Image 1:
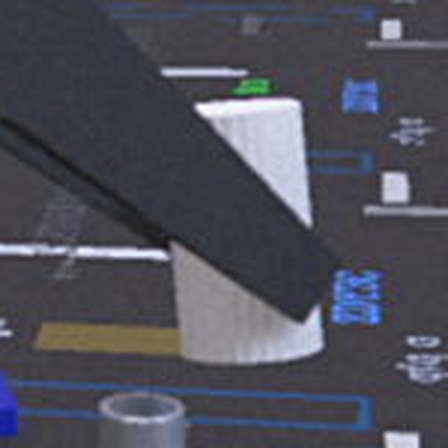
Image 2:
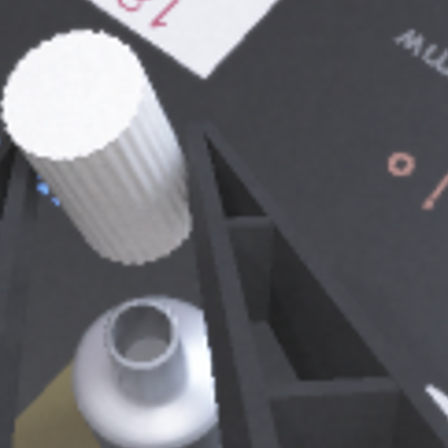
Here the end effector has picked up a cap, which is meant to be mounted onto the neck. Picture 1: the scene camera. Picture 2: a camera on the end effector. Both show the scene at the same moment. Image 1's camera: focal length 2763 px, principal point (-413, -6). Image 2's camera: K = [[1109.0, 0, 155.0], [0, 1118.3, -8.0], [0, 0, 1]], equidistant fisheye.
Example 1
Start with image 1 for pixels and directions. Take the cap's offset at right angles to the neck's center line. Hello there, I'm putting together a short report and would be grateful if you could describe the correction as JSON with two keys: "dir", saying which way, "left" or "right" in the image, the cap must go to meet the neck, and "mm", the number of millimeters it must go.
{"dir": "left", "mm": 13.2}
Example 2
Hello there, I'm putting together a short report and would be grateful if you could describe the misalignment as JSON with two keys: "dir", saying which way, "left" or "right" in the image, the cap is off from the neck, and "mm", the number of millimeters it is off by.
{"dir": "right", "mm": 13.2}
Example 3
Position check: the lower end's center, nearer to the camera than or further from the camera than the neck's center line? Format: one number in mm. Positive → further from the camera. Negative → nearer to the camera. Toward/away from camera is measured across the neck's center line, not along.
+10.1
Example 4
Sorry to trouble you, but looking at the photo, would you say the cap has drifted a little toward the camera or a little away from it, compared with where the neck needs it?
away
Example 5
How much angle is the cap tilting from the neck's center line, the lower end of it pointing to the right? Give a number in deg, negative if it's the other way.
+5
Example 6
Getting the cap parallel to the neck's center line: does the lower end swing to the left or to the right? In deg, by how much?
5 degrees left
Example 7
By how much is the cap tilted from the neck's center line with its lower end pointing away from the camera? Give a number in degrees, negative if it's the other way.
-8
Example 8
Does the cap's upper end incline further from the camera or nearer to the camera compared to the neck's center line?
further
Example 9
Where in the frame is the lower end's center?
(251, 350)
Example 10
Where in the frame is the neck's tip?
(141, 406)
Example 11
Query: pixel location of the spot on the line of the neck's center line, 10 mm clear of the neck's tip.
(141, 327)
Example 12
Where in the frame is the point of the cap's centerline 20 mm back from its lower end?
(236, 189)
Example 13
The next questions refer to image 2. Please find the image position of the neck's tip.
(141, 333)
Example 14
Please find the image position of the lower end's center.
(139, 207)
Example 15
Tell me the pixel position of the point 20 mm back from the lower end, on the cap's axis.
(97, 136)
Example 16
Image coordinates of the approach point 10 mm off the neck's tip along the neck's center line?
(134, 308)
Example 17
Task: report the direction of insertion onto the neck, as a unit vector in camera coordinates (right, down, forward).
[0.08, 0.58, 0.81]
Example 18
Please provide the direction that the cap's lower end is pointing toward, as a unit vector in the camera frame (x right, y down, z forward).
[0.24, 0.58, 0.78]
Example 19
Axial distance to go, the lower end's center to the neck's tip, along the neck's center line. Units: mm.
4.1 mm
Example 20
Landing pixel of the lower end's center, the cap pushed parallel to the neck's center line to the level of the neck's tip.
(141, 219)
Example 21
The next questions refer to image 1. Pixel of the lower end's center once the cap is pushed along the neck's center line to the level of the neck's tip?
(251, 382)
